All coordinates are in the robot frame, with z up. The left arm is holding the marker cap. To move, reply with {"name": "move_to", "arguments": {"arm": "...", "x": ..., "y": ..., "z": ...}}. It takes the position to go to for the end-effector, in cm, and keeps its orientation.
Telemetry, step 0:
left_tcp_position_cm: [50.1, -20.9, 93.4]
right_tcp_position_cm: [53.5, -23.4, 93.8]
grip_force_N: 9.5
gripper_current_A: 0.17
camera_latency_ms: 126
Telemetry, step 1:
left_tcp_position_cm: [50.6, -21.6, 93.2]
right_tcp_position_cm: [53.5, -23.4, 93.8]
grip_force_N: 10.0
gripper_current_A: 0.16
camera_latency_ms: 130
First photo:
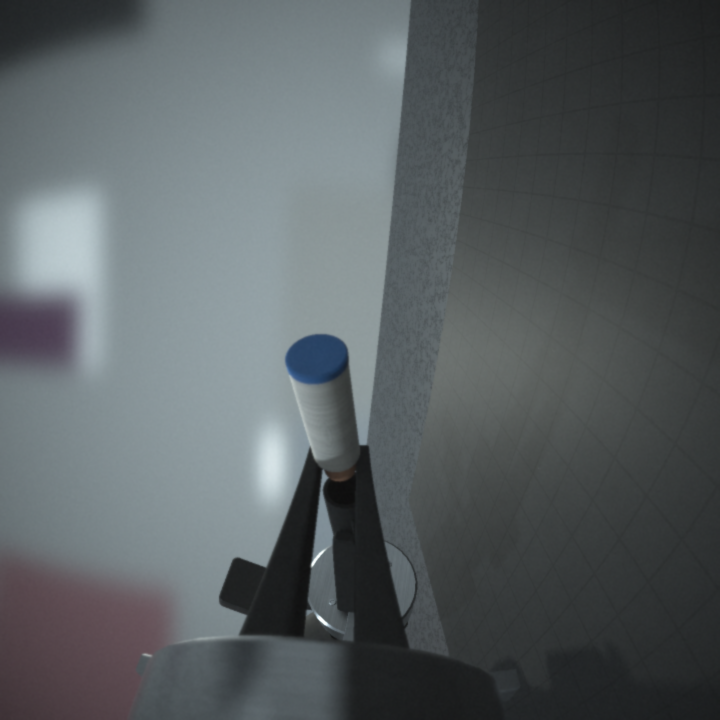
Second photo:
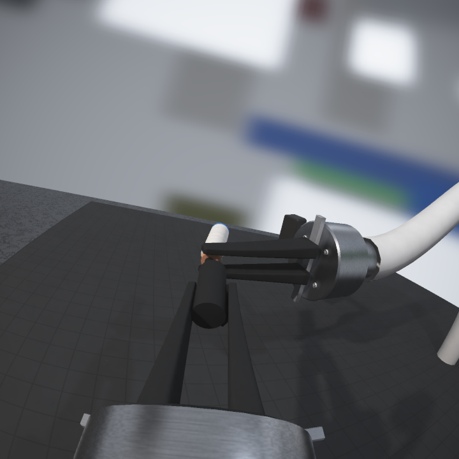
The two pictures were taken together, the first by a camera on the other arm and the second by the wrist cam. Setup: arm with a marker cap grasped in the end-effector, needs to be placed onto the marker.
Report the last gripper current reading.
0.16 A
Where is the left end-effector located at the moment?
[50.6, -21.6, 93.2]
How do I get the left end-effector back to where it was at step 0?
{"name": "move_to", "arguments": {"arm": "left", "x": 50.1, "y": -20.9, "z": 93.4}}
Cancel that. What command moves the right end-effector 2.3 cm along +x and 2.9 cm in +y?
{"name": "move_to", "arguments": {"arm": "right", "x": 55.8, "y": -20.5, "z": 93.8}}
